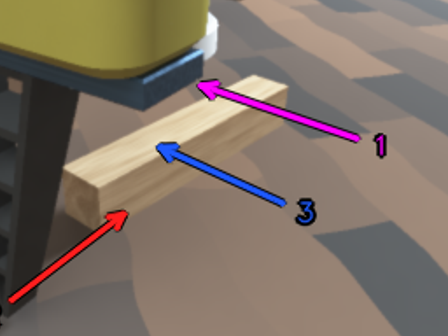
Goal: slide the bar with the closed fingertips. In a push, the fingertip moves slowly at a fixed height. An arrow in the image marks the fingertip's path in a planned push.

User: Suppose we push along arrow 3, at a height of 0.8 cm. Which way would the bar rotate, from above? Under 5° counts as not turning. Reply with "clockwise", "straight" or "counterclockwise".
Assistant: clockwise
